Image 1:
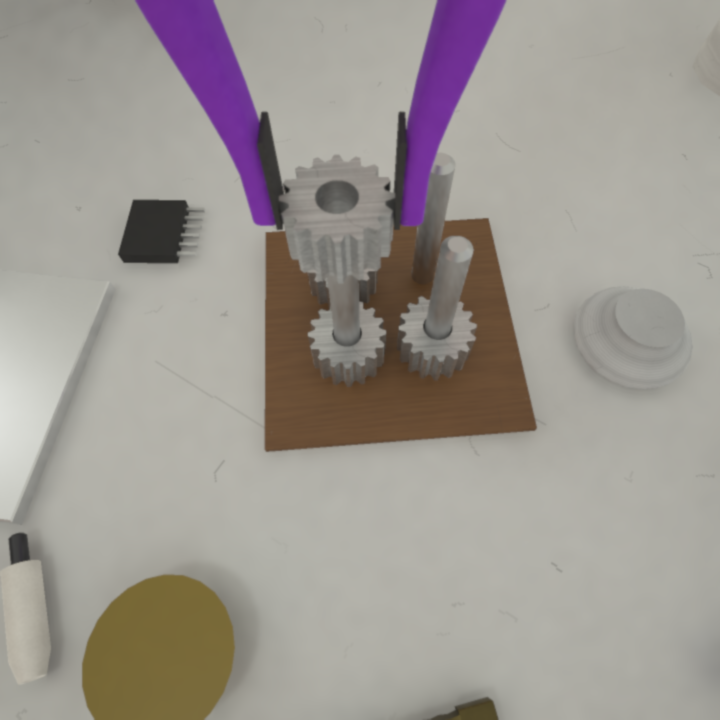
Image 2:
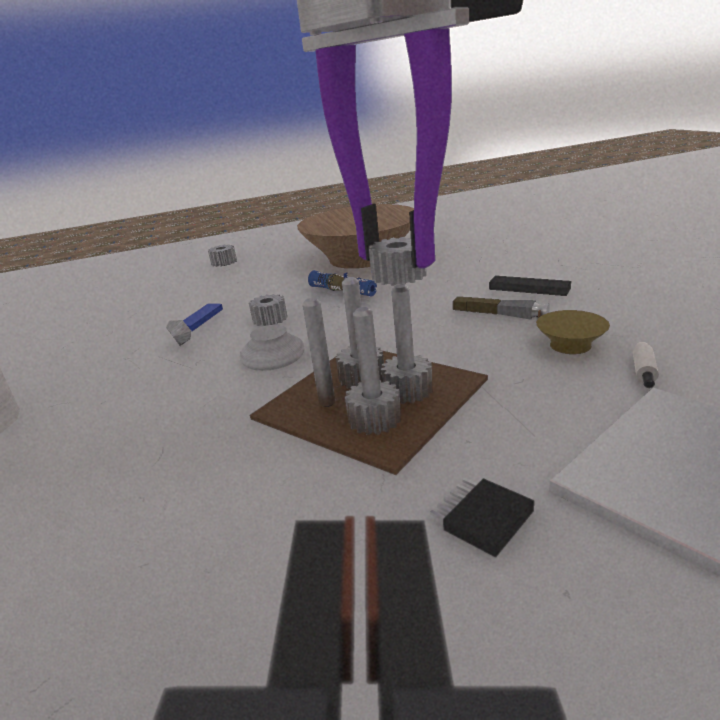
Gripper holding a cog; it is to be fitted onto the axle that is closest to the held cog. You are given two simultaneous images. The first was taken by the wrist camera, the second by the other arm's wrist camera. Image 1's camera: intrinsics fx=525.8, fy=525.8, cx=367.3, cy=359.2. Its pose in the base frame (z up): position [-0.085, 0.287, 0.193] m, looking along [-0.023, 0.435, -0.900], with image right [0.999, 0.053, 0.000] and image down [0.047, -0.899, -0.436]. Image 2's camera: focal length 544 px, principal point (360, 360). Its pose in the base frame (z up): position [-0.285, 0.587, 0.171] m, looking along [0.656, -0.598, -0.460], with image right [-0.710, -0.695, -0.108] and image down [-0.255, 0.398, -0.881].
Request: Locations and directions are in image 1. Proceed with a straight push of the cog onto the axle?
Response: Yes. It's lined up and straight, so push it straight on.
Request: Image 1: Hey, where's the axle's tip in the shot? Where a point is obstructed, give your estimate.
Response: (341, 252)
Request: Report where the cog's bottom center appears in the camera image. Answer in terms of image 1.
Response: (340, 239)
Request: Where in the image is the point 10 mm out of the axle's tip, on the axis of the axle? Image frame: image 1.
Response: (339, 229)
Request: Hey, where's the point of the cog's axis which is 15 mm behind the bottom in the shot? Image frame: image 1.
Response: (337, 202)
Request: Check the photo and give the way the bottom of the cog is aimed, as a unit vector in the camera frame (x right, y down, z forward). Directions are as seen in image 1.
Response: [0.00, 0.44, 0.90]
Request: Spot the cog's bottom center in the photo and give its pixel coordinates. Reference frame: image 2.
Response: (399, 275)
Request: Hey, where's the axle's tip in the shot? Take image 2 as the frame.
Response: (399, 286)
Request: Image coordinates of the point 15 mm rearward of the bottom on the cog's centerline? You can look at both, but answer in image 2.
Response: (397, 248)
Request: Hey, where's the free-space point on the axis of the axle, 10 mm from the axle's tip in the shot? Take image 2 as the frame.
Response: (398, 268)
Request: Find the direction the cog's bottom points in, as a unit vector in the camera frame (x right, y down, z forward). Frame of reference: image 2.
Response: [0.11, 0.88, 0.46]
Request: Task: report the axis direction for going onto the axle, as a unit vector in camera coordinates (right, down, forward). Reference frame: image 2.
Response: [0.11, 0.88, 0.46]
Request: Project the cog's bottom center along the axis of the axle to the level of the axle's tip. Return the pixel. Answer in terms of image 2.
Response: (399, 286)
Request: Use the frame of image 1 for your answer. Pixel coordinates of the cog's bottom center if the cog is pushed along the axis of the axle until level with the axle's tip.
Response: (341, 252)
